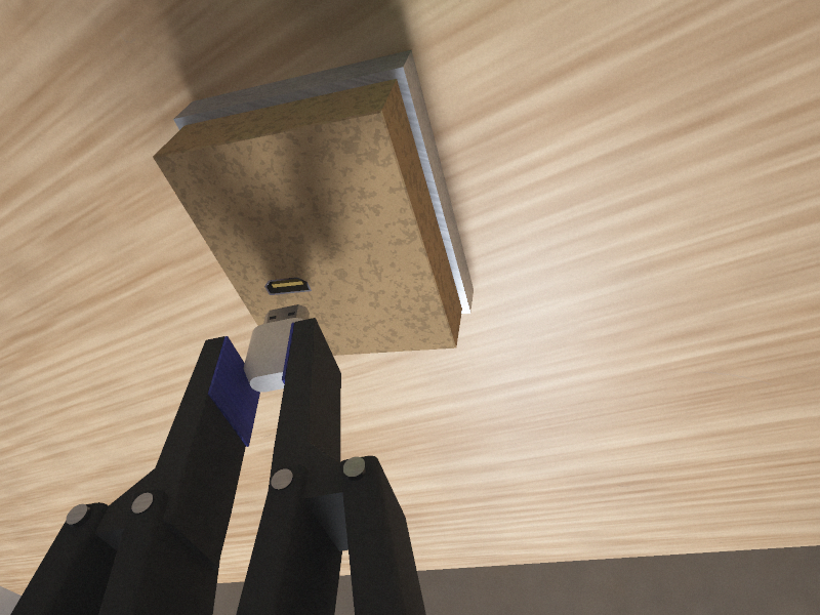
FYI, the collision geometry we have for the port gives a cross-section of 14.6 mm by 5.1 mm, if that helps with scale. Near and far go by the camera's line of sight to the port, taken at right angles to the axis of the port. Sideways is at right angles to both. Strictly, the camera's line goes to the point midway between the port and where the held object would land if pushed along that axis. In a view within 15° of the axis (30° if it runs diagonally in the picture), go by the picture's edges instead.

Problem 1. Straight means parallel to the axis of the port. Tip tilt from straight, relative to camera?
8° away from the camera.
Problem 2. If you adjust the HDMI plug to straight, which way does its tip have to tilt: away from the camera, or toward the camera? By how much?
Toward the camera, 8 degrees
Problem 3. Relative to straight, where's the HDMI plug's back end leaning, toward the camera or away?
It's leaning toward the camera.
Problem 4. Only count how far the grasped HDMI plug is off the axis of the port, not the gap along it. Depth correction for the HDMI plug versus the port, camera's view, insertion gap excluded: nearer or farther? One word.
nearer
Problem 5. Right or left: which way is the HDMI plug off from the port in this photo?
It's off to the right.
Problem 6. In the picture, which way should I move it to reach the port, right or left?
left
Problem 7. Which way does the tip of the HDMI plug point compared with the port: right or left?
Left
